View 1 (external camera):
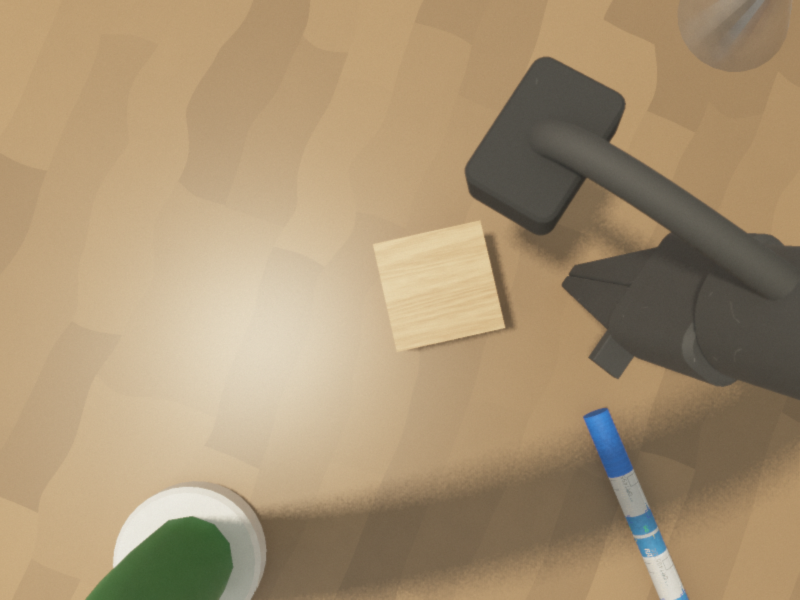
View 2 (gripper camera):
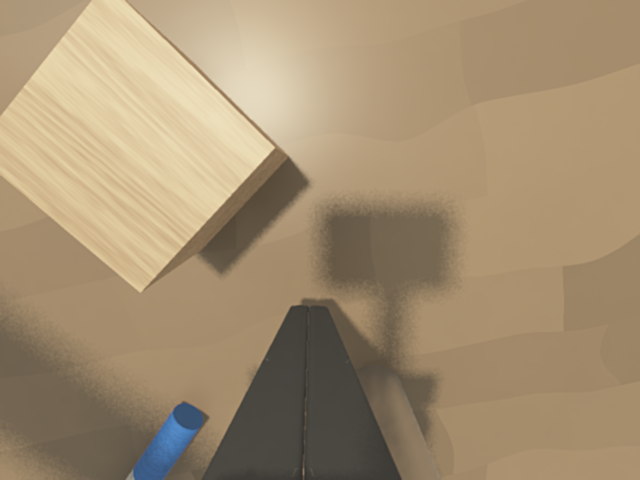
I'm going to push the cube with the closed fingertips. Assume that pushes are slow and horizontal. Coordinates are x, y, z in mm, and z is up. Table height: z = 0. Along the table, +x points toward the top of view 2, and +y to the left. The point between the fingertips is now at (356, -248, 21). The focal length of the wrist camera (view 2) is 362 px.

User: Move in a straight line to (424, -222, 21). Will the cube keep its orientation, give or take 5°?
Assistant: No.
